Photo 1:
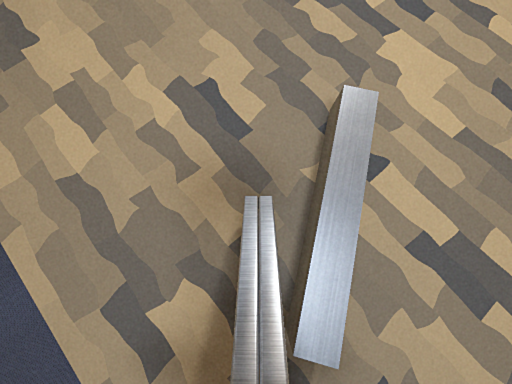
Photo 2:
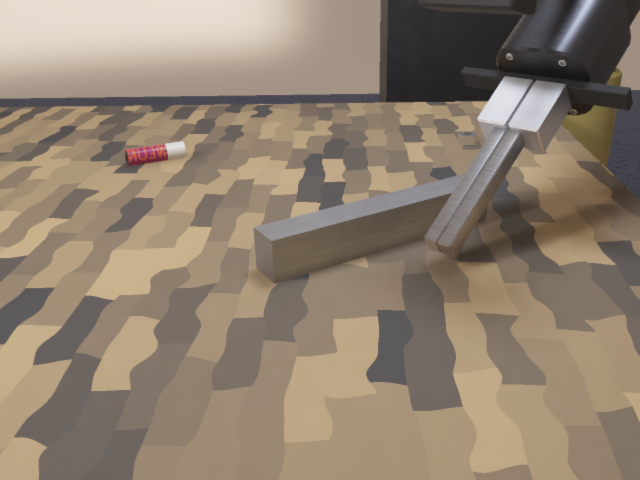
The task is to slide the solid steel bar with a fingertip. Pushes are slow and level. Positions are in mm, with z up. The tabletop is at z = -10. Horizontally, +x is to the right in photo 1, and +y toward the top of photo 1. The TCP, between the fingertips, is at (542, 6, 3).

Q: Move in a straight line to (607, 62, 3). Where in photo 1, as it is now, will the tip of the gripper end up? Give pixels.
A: (349, 123)

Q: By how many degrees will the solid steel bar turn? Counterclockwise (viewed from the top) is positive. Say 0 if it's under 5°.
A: -15

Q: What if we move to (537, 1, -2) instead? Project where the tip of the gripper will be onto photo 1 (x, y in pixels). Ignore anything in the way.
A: (251, 210)
